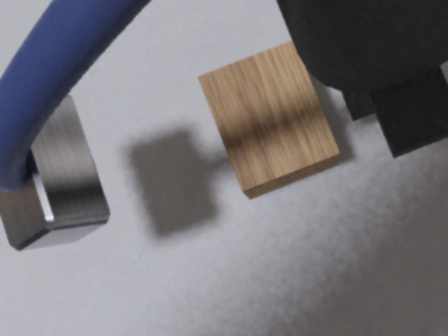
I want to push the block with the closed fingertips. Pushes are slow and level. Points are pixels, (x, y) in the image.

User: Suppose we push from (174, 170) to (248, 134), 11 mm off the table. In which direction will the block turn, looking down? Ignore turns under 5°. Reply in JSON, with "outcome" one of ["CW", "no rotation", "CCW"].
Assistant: {"outcome": "no rotation"}

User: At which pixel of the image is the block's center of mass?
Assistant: (271, 122)

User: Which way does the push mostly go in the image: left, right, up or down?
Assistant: right
